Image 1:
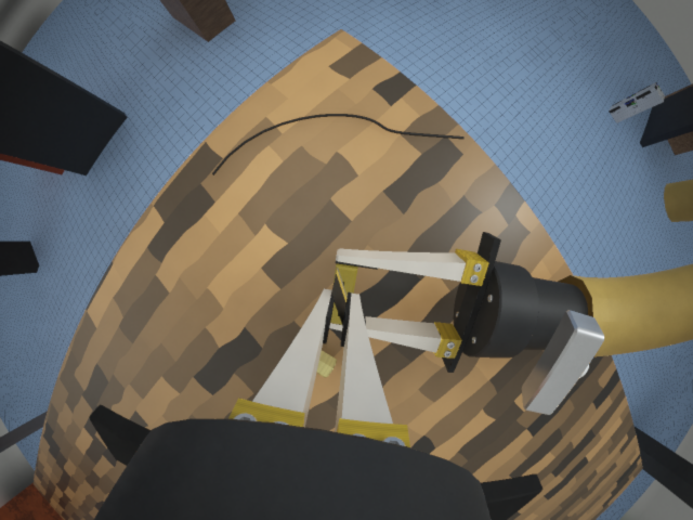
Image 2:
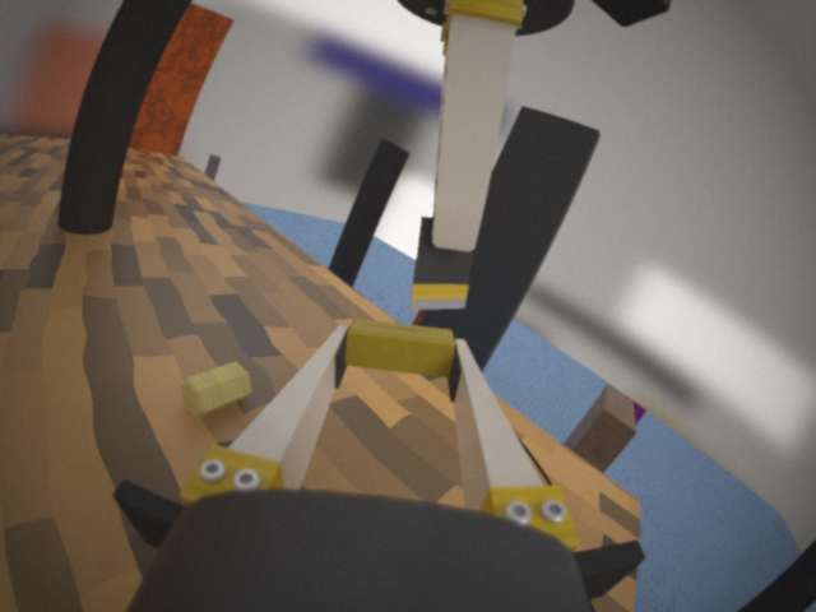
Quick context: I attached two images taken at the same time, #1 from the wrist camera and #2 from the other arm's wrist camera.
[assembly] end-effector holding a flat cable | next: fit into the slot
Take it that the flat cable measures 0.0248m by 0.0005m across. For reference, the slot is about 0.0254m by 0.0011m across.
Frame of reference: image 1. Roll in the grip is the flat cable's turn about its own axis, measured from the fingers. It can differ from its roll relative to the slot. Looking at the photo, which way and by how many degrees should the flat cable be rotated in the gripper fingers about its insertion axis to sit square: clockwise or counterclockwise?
clockwise, 25.1°
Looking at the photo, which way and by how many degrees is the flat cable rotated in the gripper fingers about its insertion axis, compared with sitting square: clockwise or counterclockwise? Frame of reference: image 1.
counterclockwise, 25.1°
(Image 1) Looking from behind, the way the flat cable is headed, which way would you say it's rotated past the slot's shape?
Counterclockwise.
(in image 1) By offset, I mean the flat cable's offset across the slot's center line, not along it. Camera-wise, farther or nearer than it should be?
Nearer
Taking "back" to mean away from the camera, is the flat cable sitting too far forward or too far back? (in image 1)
too far forward
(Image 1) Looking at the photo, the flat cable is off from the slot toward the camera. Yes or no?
Yes
